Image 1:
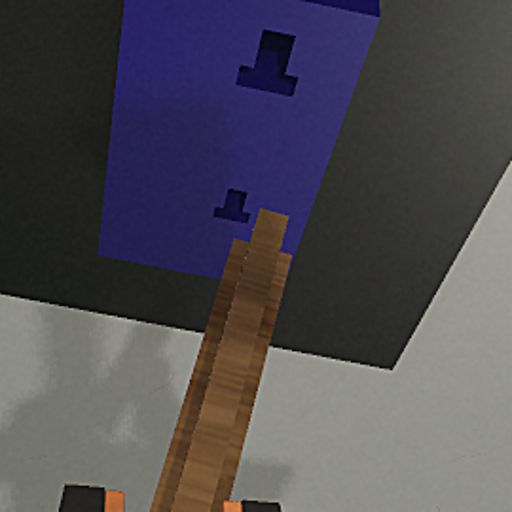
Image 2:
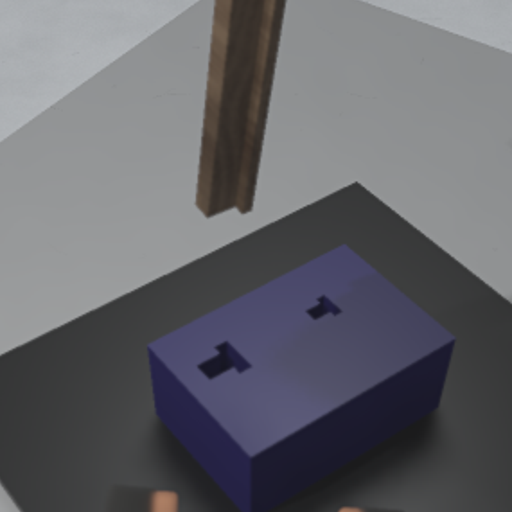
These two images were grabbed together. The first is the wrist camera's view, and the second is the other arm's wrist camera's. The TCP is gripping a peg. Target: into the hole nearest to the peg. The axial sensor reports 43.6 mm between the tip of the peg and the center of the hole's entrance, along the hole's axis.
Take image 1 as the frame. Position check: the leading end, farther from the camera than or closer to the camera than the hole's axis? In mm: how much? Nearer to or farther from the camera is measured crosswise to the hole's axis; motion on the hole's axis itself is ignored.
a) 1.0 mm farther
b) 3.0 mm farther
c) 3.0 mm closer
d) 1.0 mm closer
b

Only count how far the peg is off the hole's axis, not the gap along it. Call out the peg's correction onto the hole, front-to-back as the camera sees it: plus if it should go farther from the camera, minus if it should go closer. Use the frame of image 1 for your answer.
-3.0 mm

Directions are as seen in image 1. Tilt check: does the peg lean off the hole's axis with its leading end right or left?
Right

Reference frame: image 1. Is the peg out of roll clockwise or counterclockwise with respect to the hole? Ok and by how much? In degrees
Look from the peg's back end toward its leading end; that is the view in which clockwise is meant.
0°

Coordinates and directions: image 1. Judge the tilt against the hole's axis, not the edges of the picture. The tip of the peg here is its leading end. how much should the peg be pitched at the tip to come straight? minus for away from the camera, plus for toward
-3°

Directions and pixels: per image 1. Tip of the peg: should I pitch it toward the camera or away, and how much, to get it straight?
Away, 3°
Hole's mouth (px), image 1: (271, 62)
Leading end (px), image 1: (267, 233)
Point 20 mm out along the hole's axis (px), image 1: (265, 127)
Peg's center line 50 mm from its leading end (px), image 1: (192, 499)
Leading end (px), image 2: (220, 205)
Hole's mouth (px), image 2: (221, 363)
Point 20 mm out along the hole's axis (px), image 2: (219, 302)
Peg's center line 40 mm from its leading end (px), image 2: (242, 23)
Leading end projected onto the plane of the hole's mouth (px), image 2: (224, 352)
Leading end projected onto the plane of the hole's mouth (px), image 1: (280, 79)

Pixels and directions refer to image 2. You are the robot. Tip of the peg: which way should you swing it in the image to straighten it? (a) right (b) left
a

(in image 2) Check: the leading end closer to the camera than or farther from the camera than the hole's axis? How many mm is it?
Farther, 3.4 mm
